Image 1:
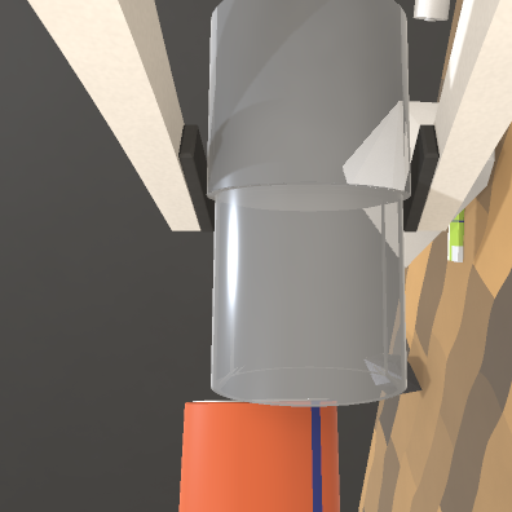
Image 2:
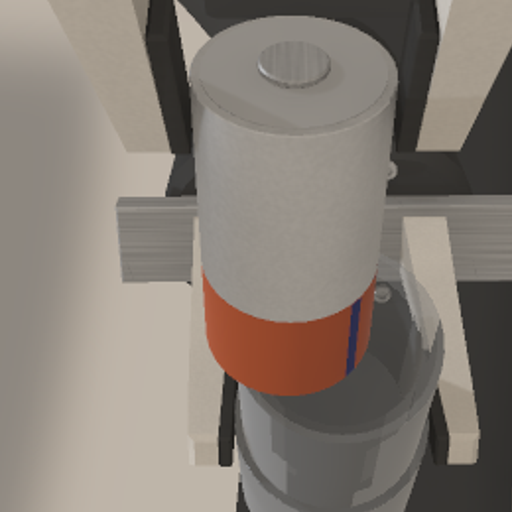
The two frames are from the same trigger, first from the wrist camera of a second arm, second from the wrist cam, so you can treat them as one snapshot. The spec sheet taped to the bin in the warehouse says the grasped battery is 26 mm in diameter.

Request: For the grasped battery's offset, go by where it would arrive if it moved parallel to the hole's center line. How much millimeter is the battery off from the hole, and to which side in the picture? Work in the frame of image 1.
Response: 8.2 mm to the left

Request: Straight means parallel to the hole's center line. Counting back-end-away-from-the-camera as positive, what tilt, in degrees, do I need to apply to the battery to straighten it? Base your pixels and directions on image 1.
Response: 12 degrees

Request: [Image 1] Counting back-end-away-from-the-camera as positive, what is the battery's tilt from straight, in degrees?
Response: -12 degrees
